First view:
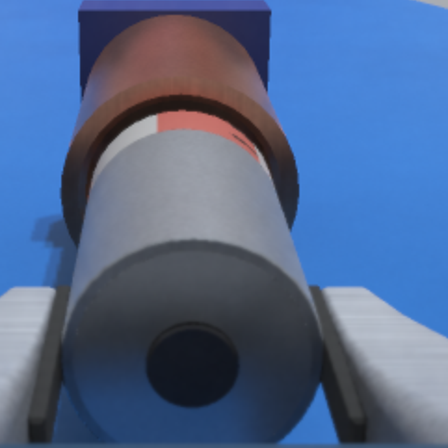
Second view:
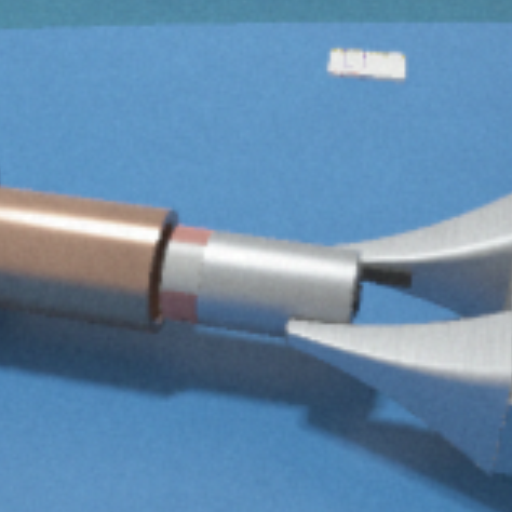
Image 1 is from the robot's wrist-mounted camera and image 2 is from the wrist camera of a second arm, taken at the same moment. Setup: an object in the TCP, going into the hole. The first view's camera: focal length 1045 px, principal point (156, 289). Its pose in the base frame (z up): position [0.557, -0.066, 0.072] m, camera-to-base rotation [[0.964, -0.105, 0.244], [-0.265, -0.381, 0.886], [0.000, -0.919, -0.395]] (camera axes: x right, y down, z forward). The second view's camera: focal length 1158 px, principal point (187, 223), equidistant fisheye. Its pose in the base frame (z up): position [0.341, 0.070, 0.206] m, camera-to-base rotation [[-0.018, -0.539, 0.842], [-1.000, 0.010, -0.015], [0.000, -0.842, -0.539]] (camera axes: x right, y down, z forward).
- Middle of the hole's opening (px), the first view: (179, 195)
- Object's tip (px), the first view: (181, 200)
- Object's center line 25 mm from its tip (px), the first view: (185, 266)
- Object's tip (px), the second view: (172, 272)
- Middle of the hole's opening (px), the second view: (164, 271)
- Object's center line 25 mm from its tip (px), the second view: (262, 286)
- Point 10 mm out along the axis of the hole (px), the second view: (200, 277)
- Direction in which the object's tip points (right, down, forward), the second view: [-0.97, -0.13, 0.21]
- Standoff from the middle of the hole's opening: 2.1 mm
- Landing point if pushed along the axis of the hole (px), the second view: (165, 271)
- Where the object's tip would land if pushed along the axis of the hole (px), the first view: (180, 195)
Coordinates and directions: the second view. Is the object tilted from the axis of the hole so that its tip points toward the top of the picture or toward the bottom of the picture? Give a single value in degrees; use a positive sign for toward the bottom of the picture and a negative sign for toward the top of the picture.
0
